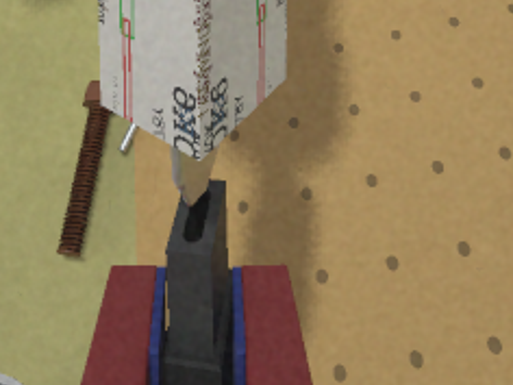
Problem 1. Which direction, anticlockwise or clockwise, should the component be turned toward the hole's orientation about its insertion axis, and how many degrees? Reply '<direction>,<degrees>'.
anticlockwise,27

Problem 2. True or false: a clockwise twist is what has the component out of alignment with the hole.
True

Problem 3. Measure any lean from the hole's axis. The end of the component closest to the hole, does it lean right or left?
It leans left.

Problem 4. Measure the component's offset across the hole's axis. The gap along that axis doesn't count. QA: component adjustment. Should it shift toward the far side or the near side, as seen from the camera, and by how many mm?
Far side, 9 mm

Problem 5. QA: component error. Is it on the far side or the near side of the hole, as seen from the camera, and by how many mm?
Near side, 9 mm

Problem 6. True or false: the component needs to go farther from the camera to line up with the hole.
True
